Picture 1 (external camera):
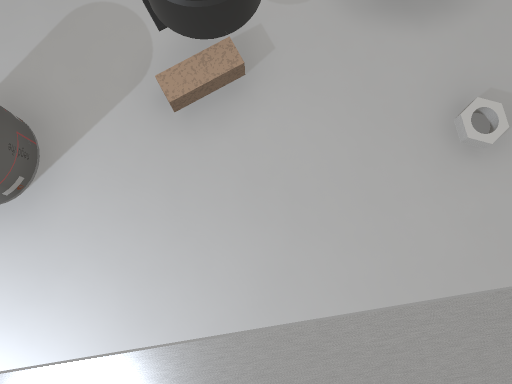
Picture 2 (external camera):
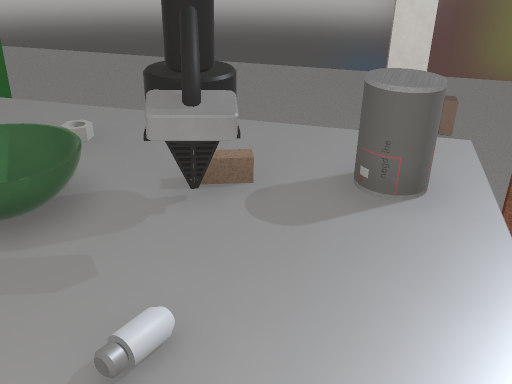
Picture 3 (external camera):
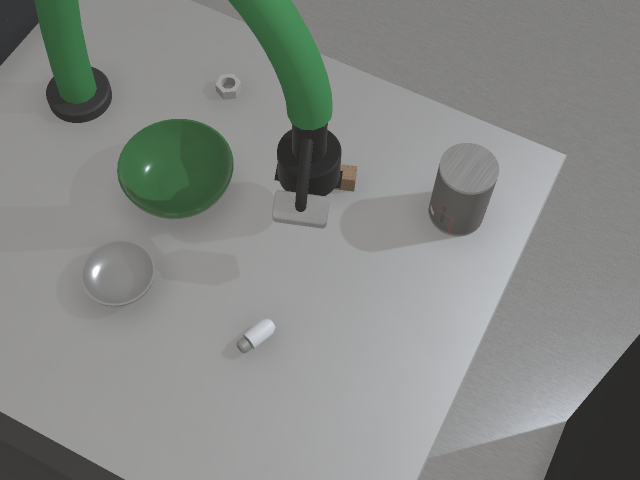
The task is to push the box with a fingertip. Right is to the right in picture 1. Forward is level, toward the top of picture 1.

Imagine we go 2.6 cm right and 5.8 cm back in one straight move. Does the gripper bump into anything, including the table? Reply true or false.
true
